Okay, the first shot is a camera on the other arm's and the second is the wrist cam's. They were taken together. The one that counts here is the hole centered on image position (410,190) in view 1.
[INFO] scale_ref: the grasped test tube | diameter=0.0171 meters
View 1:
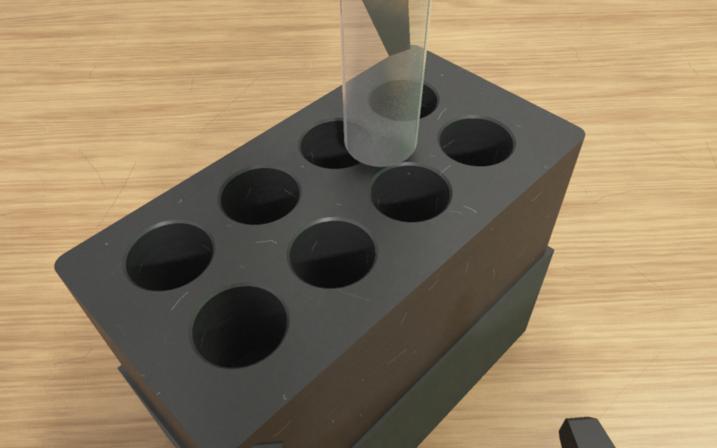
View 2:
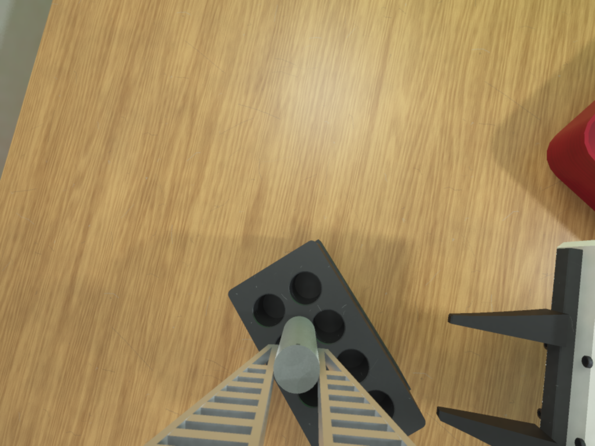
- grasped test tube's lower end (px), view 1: (380, 142)
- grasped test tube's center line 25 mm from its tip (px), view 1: (383, 55)
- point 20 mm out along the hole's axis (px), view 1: (414, 119)
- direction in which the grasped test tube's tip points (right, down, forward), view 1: [0.00, 0.58, 0.81]
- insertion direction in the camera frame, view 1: [0.02, 0.65, 0.76]
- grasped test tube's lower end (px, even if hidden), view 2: (299, 332)
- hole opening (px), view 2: (328, 326)
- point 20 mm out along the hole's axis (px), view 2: (327, 335)
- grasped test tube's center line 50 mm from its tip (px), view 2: (297, 361)
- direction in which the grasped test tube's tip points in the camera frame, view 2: [0.03, 0.11, 0.99]
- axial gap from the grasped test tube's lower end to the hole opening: 2 mm
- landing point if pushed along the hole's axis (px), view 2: (299, 331)
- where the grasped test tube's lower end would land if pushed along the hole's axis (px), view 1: (380, 148)
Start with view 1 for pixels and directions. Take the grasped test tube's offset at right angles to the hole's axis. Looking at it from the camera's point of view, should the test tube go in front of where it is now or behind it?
front
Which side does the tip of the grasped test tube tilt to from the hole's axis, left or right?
left
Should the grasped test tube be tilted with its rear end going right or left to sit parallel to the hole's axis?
left
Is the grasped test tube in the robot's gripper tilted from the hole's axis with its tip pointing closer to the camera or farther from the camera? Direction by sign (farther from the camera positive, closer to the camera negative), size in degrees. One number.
5
